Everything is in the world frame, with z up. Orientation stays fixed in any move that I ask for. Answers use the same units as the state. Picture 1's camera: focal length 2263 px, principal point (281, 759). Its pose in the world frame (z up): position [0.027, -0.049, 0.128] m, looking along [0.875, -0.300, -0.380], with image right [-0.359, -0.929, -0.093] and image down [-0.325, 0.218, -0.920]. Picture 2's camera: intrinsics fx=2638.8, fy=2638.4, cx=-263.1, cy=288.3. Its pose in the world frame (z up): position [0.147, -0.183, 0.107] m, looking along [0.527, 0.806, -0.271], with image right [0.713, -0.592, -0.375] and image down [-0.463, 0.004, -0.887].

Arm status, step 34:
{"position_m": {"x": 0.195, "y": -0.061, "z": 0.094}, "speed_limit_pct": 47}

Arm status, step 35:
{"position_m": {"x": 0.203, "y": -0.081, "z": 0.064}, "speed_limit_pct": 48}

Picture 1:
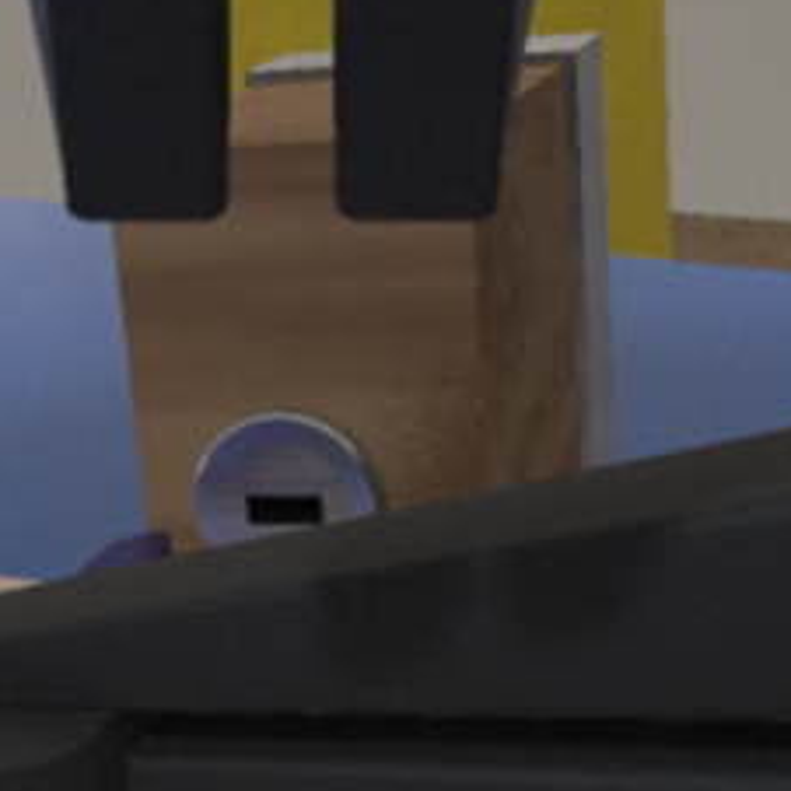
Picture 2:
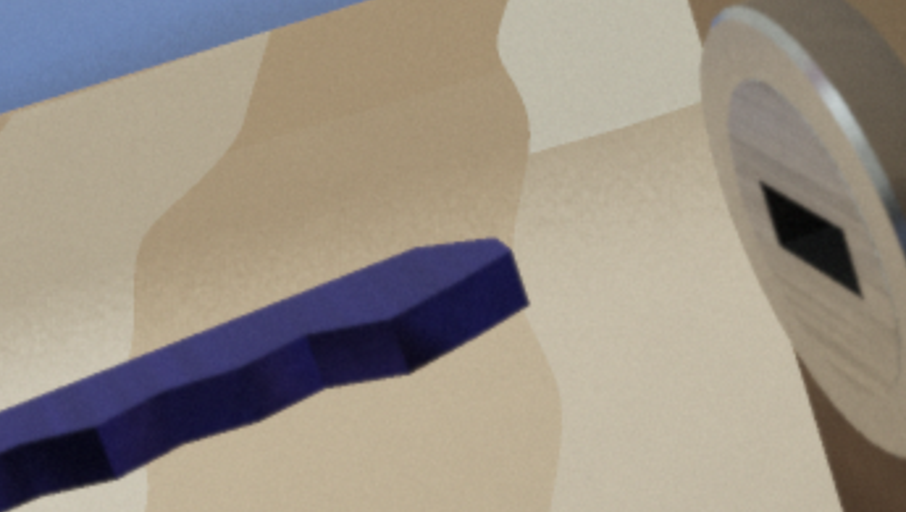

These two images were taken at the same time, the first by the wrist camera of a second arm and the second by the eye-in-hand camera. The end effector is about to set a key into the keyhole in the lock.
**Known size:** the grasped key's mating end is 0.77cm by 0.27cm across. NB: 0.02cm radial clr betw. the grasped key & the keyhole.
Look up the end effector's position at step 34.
{"x": 0.195, "y": -0.061, "z": 0.094}
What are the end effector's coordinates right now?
{"x": 0.203, "y": -0.081, "z": 0.064}
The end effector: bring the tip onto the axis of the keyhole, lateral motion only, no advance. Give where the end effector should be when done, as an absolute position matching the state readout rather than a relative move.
{"x": 0.197, "y": -0.089, "z": 0.065}
